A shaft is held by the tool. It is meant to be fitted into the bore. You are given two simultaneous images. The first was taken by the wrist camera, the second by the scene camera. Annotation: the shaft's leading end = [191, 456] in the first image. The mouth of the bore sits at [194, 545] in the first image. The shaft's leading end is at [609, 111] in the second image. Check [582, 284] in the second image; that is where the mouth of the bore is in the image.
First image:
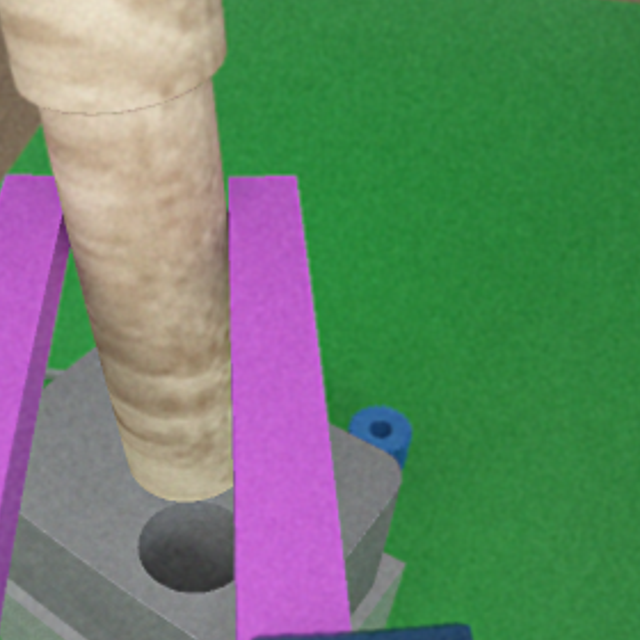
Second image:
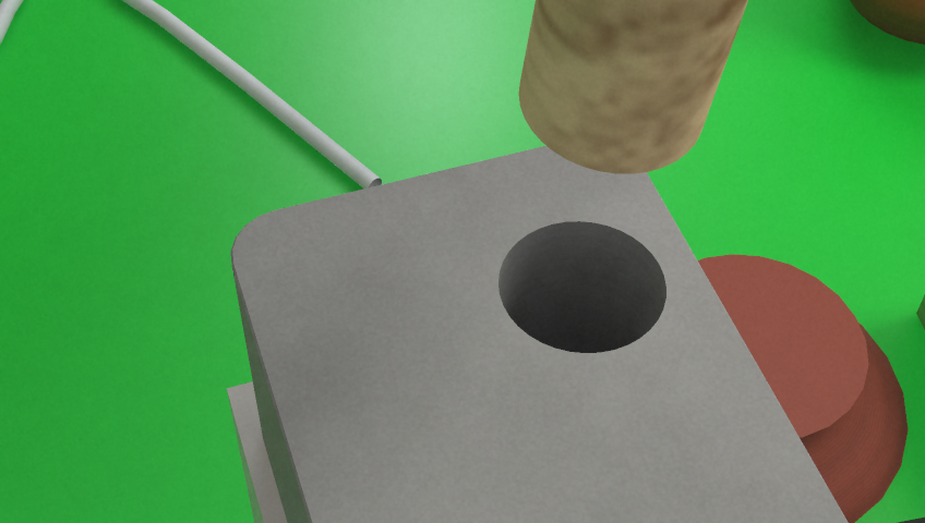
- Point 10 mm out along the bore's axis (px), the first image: [193, 523]
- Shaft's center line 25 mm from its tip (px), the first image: [175, 376]
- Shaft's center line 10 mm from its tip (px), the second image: [622, 60]
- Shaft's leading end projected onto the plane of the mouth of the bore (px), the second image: [586, 279]
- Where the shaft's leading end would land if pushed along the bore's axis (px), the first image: [194, 550]
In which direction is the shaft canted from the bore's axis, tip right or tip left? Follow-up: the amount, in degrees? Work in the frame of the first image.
6° right
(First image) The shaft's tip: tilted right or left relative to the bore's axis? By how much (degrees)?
6° right
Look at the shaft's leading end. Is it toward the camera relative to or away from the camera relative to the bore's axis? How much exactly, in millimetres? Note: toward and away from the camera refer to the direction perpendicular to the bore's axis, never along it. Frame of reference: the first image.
1.3 mm toward
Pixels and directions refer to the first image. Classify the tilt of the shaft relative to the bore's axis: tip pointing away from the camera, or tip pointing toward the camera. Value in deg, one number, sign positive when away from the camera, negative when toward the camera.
0
